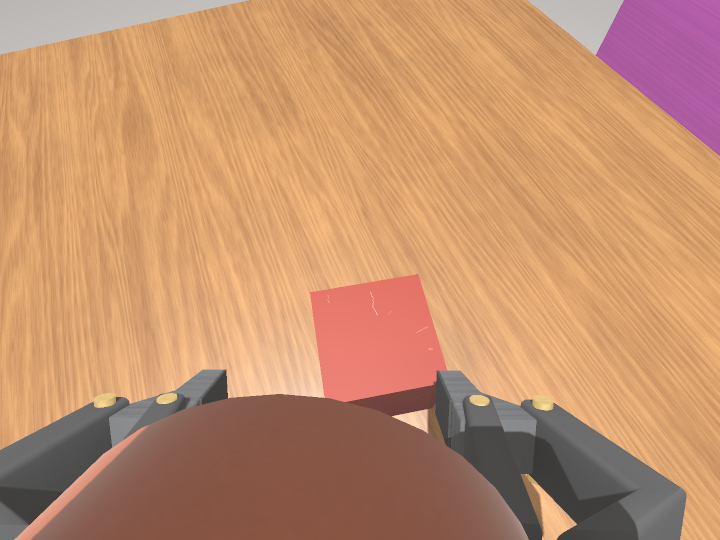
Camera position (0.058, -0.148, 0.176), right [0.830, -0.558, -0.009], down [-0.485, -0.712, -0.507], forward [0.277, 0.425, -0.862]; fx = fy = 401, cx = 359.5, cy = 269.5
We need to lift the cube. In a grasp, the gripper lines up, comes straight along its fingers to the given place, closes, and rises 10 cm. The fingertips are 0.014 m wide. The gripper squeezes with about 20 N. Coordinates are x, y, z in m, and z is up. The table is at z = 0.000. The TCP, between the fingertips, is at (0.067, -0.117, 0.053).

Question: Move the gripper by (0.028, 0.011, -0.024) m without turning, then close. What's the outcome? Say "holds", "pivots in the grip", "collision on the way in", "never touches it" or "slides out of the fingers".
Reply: holds
